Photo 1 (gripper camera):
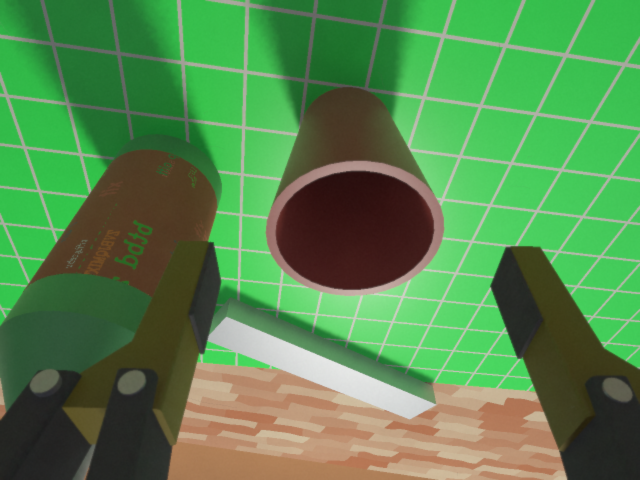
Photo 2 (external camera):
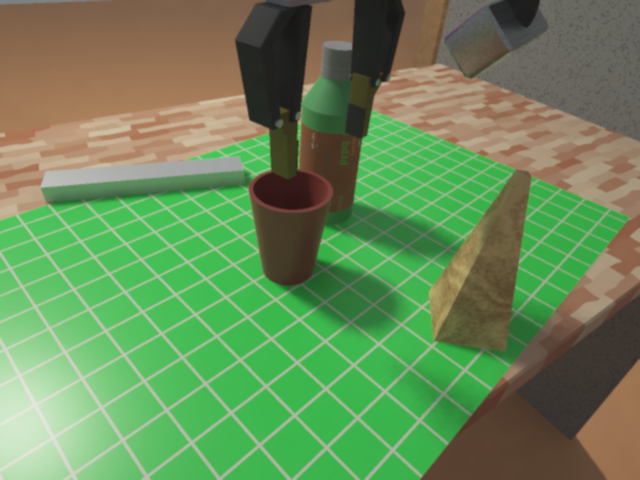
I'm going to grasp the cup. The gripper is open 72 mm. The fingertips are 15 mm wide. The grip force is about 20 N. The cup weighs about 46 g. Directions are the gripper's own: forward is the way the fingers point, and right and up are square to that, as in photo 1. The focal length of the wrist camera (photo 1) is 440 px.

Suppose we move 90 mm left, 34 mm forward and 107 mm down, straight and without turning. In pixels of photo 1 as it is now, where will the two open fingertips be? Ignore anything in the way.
(74, 370) and (225, 372)

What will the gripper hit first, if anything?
The bottle

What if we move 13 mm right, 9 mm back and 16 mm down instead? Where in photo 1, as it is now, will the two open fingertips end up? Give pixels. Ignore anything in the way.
(271, 329) and (540, 333)

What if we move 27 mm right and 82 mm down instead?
(319, 416) and (508, 419)
